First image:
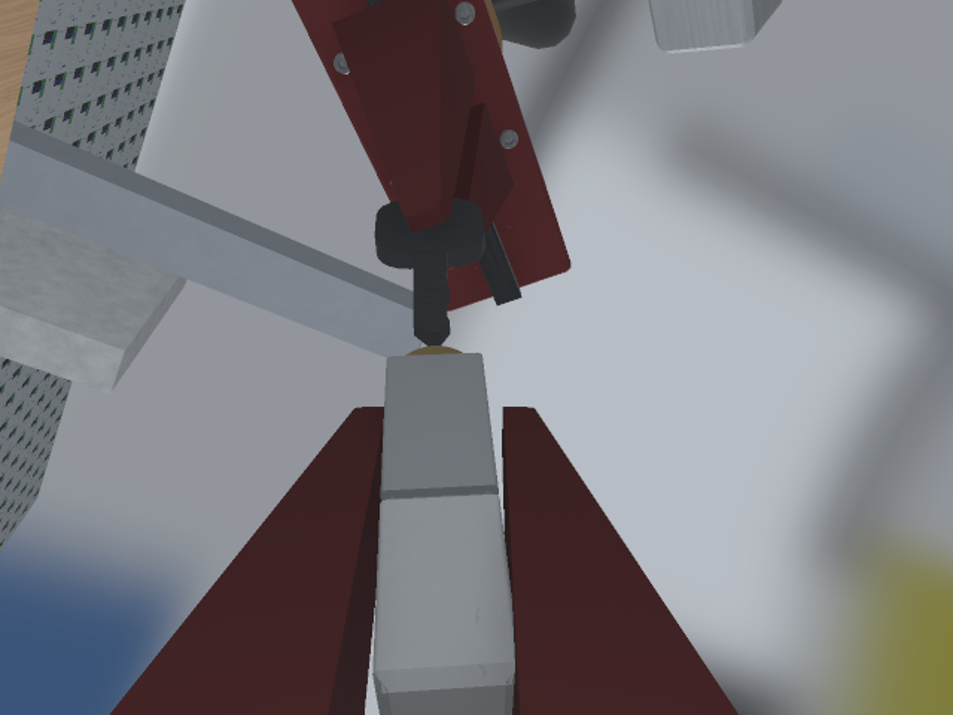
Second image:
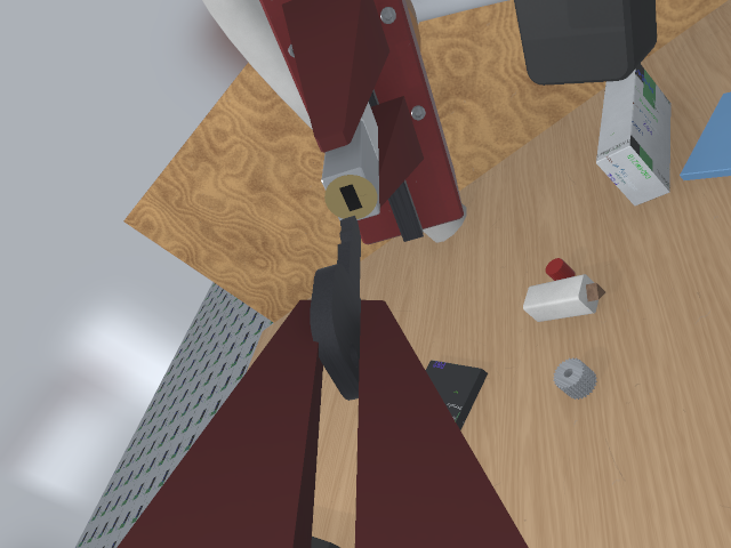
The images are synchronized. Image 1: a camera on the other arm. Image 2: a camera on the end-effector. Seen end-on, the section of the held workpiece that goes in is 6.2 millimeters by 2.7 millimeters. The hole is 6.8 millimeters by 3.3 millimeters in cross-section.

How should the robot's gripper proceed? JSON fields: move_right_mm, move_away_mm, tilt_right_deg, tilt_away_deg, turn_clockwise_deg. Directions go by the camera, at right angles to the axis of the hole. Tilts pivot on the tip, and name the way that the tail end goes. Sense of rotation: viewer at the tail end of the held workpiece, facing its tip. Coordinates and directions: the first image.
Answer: {"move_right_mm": 0.0, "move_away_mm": 0.2, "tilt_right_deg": 0, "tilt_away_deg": 0, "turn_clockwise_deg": 0}
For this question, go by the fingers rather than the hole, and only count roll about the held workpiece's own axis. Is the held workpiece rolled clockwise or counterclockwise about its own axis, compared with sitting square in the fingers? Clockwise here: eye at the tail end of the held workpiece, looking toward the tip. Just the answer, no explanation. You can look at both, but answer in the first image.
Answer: counterclockwise
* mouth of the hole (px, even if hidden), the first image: (435, 379)
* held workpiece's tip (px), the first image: (434, 339)
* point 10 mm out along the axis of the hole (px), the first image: (434, 337)
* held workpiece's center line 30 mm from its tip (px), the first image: (430, 240)
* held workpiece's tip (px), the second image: (350, 220)
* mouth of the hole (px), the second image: (351, 197)
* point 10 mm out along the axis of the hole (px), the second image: (349, 222)
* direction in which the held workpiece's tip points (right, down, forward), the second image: [0.01, -0.65, 0.76]
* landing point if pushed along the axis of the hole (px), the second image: (351, 197)
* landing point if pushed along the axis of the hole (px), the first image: (435, 378)
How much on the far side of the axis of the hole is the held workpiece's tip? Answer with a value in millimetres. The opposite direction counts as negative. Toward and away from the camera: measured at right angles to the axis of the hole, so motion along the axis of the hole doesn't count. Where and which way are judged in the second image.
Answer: -0.1
